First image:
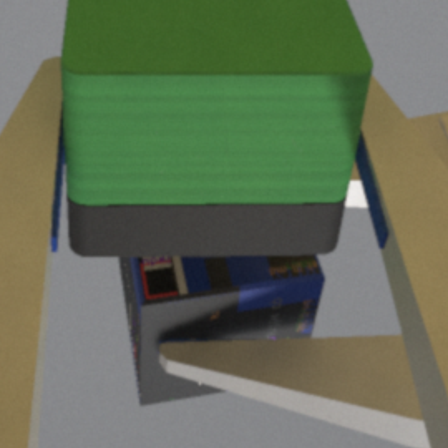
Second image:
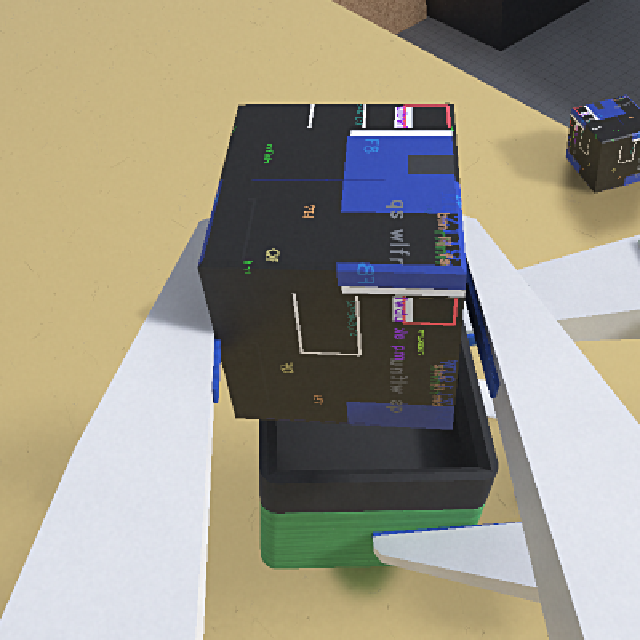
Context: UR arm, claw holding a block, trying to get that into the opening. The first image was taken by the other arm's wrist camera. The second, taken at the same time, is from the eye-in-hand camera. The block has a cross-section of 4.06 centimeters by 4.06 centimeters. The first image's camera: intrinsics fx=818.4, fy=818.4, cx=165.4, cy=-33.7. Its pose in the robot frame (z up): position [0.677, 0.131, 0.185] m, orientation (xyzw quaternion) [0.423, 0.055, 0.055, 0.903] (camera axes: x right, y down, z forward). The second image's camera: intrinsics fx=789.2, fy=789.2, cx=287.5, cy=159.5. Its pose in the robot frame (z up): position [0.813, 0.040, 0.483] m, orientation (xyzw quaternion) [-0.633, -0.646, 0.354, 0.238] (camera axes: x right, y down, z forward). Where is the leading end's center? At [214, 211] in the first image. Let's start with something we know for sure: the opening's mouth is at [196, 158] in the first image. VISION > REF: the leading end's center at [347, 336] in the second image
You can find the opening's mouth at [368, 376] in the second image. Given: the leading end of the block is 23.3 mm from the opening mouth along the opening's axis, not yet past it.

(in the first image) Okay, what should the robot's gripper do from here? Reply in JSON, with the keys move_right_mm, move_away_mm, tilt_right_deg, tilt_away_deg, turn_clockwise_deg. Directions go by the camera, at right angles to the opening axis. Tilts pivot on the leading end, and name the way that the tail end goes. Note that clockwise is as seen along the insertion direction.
{"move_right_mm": -4.9, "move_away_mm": -7.6, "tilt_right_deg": 0, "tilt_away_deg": -6, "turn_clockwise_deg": -8}

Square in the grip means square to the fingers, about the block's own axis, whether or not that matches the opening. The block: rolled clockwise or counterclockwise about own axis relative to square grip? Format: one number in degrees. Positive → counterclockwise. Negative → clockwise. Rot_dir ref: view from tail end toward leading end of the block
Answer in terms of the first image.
-8
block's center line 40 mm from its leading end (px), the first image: [205, 305]
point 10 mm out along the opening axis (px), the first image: [193, 192]
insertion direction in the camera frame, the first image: [0.03, -0.86, -0.51]
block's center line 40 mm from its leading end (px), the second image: [338, 198]
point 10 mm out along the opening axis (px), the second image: [372, 350]
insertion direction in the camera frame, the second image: [-0.02, 0.76, 0.65]
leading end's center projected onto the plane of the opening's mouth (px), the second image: [341, 399]
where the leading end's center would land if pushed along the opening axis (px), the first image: [220, 135]

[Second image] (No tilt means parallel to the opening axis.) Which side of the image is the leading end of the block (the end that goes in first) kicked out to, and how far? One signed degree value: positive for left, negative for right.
-6°

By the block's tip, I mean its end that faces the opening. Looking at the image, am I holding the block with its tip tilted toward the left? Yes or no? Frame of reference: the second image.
No
